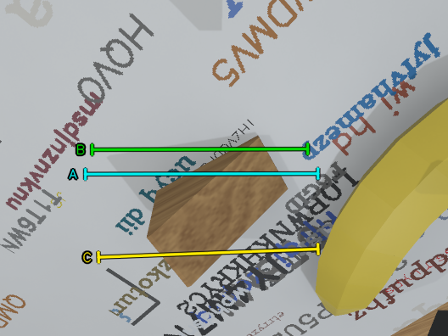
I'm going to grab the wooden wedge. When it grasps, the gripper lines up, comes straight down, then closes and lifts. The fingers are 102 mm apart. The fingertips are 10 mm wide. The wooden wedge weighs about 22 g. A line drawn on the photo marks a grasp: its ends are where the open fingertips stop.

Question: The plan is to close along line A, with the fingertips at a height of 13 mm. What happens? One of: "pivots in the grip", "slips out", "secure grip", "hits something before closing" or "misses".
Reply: slips out
